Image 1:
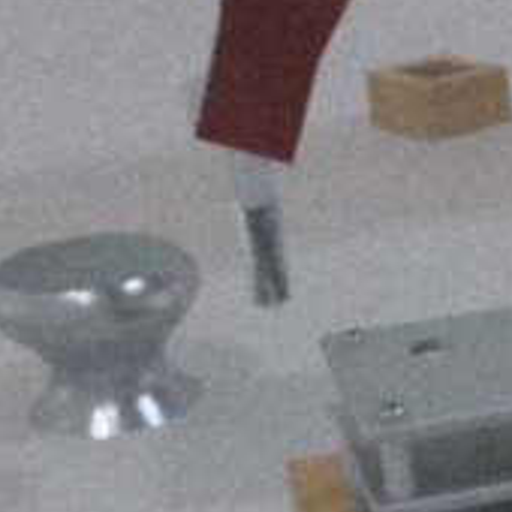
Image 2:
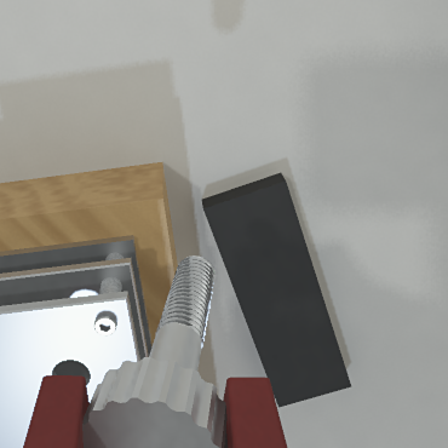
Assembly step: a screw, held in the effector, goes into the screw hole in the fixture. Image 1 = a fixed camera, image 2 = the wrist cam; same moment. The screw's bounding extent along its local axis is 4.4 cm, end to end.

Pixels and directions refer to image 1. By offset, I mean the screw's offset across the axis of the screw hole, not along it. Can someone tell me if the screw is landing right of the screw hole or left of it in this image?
It's landing left of it.
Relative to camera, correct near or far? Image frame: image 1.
Near
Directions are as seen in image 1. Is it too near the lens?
No
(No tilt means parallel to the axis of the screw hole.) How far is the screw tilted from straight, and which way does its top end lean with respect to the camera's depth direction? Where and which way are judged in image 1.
11 degrees, top end toward the camera
